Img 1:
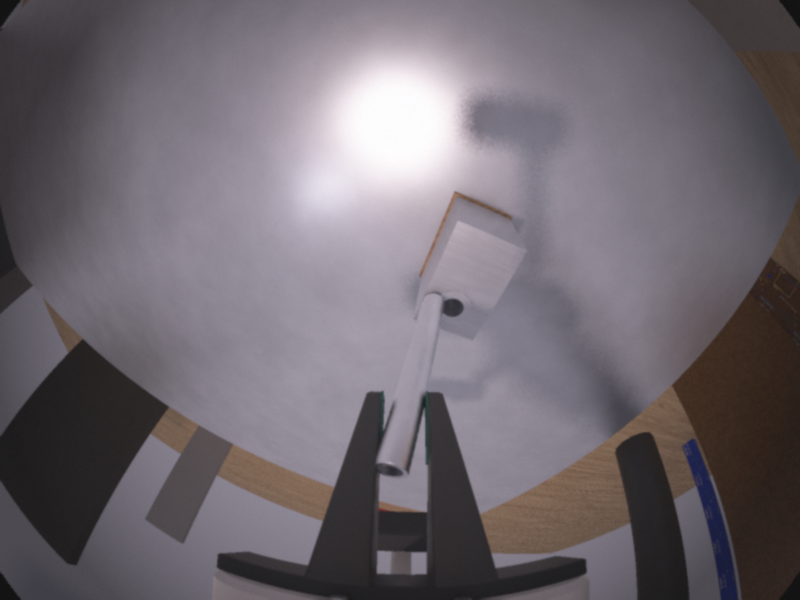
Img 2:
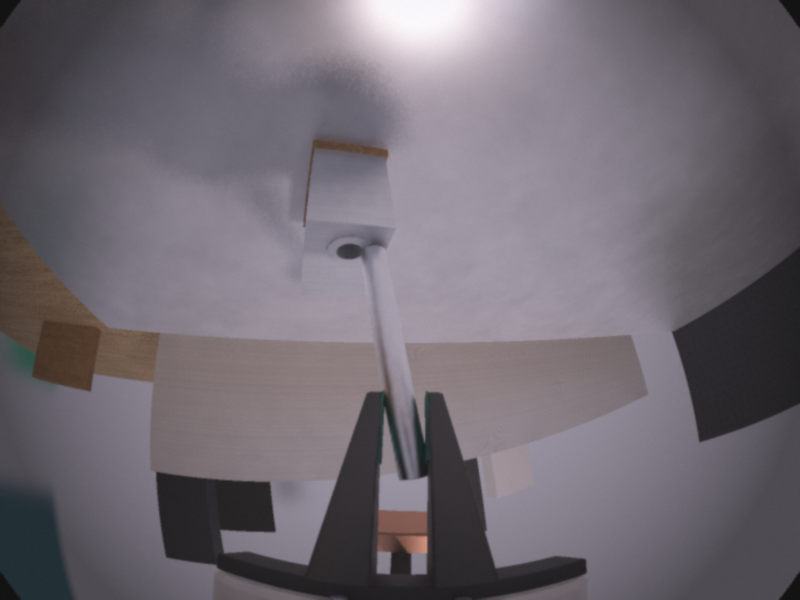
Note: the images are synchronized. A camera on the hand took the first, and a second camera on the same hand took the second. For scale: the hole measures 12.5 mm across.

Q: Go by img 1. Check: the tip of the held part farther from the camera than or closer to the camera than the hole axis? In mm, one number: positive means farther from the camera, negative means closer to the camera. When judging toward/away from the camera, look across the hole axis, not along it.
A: -3

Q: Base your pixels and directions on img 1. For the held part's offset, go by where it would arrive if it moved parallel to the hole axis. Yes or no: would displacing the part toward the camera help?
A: No

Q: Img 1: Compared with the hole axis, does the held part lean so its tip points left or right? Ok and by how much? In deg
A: 4 degrees right

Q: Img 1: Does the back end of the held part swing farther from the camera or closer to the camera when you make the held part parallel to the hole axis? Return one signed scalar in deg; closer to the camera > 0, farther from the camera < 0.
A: 0

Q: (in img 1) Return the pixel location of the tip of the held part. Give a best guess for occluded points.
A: (433, 302)

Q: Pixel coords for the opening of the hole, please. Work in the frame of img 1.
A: (452, 307)

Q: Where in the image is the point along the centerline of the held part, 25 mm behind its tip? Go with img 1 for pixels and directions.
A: (426, 331)

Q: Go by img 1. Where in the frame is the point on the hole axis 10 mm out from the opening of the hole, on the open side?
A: (452, 318)

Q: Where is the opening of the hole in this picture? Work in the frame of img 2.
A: (349, 251)

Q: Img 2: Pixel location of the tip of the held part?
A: (373, 253)

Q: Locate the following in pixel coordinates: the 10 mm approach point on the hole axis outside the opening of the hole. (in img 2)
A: (350, 269)

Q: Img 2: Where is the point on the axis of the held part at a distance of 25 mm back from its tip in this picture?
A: (381, 300)

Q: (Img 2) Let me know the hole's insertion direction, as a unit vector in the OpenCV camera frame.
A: [-0.12, -0.89, 0.45]

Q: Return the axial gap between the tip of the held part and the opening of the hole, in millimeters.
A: 1

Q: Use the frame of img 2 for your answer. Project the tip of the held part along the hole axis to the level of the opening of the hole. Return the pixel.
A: (373, 252)

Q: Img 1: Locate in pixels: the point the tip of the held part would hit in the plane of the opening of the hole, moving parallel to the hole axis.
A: (433, 302)
